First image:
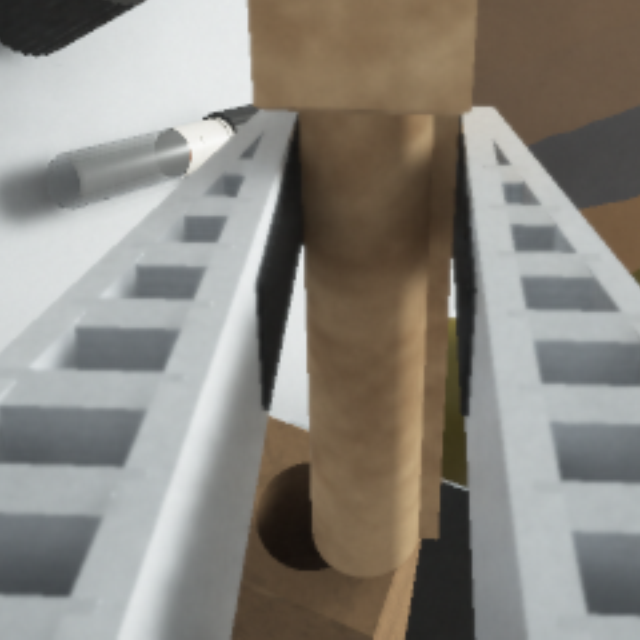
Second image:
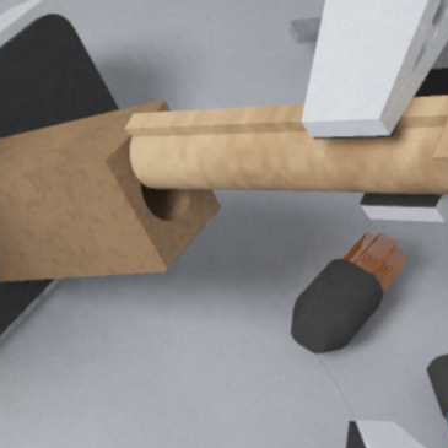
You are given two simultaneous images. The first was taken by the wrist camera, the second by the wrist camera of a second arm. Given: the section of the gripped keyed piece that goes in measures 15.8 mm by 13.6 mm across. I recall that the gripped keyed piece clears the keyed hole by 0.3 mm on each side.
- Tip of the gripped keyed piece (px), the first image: [366, 525]
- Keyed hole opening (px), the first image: [311, 513]
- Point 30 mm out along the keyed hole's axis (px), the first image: [321, 354]
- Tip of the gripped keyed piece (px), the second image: [154, 152]
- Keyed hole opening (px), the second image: [166, 184]
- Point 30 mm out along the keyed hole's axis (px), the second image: [290, 166]
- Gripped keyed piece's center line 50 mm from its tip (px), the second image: [385, 148]
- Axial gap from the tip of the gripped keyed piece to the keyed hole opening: 1.8 mm
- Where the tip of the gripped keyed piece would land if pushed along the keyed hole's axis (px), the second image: [148, 153]
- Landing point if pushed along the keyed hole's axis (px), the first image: [365, 534]
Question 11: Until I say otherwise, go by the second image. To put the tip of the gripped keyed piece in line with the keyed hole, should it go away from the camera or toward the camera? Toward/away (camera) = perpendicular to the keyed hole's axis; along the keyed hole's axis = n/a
Away
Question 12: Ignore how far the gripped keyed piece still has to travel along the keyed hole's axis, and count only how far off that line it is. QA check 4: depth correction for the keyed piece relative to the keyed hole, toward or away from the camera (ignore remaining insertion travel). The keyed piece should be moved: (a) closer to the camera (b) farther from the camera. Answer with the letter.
b
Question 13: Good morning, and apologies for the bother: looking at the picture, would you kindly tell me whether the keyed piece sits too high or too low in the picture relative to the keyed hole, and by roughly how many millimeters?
Too high, by 6.5 mm
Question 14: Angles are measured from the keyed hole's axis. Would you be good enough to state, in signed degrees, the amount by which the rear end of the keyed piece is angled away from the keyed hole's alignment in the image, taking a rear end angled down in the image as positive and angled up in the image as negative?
+7°
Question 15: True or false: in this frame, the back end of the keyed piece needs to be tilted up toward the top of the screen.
True
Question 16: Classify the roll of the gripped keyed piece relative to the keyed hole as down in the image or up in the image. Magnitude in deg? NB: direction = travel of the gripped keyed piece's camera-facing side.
Down, 18 degrees
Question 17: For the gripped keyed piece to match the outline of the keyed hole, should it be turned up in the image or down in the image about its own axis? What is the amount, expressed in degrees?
Up, 18 degrees
